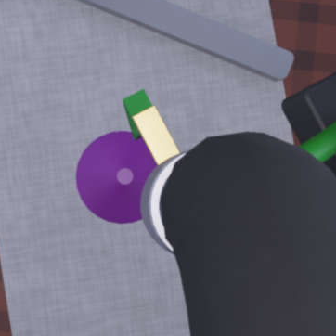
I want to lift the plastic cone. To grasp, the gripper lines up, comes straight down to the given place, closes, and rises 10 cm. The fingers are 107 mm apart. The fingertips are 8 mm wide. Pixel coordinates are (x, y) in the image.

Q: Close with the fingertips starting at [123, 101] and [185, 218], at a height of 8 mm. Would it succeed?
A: No
